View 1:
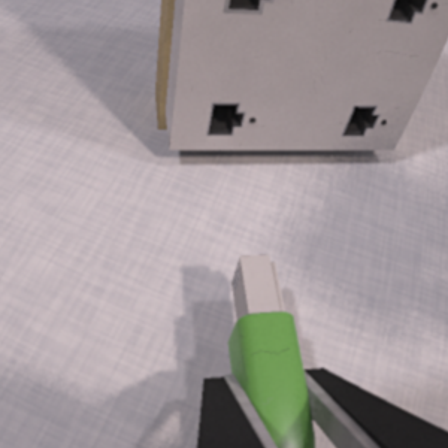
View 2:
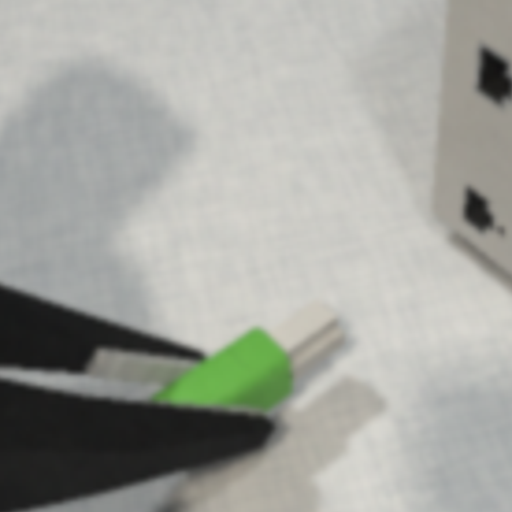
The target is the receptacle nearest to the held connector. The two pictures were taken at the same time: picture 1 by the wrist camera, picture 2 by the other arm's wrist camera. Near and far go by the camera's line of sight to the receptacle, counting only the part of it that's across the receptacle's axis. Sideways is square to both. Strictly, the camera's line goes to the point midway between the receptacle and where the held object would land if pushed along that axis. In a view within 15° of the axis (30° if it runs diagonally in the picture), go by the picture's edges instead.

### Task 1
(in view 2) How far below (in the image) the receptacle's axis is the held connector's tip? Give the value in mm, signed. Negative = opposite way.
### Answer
0.8
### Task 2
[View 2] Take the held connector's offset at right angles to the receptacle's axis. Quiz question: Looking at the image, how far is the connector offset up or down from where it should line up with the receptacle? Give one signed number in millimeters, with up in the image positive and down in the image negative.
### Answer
-0.8 mm
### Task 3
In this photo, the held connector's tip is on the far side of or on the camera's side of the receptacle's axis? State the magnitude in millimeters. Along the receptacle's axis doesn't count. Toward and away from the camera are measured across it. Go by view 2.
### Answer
far side, 1.4 mm
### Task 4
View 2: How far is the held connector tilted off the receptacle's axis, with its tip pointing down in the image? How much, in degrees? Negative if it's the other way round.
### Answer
1.0
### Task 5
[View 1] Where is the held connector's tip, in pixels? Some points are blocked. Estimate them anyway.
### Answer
(249, 268)
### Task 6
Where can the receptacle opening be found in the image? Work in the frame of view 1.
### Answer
(222, 119)
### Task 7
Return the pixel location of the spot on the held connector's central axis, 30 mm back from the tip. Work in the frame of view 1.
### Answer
(269, 394)
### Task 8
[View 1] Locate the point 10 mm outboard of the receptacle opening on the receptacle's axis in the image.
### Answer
(228, 145)
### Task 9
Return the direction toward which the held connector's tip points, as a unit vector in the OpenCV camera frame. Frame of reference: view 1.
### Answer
[-0.03, -0.73, 0.68]
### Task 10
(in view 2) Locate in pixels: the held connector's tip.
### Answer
(328, 322)
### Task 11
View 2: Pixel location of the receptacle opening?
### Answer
(475, 210)
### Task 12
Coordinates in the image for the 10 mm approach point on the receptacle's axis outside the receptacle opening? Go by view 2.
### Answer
(446, 232)
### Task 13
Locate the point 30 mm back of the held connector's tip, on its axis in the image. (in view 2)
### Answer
(218, 398)
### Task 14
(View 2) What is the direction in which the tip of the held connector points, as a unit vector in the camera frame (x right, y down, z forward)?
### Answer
[0.74, -0.47, 0.49]
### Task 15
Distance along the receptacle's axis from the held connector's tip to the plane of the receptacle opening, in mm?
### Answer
46.3 mm
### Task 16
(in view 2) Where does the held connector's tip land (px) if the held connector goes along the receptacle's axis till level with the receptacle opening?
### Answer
(475, 214)
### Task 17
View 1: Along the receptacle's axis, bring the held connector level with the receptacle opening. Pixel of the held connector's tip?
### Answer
(222, 123)
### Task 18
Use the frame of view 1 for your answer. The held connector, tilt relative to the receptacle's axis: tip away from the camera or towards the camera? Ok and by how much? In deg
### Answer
away, 1.4 deg
